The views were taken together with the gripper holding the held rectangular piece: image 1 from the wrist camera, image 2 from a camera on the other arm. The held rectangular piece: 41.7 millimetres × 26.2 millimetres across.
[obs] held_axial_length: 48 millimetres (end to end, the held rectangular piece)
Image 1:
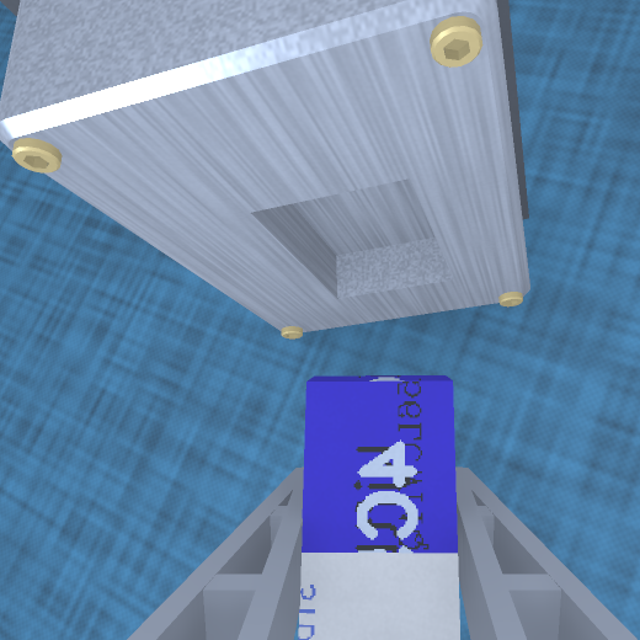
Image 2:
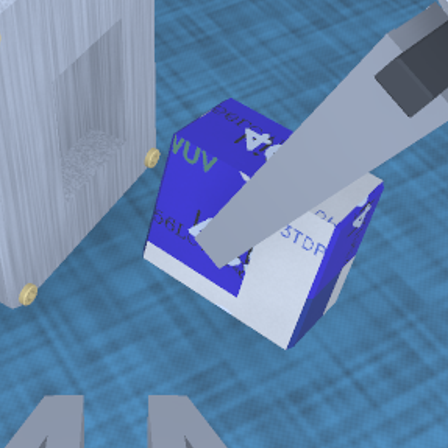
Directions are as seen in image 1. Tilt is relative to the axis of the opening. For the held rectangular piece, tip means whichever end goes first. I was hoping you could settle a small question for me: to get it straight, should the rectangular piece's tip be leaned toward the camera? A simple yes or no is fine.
No
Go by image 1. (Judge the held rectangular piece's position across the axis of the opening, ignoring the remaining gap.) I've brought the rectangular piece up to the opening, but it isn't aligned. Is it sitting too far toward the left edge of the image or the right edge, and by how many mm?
The right edge, 2.2 mm
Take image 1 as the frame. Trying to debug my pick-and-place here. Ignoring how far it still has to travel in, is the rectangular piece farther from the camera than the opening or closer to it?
Farther
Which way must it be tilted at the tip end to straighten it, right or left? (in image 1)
left
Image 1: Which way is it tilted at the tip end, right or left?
right
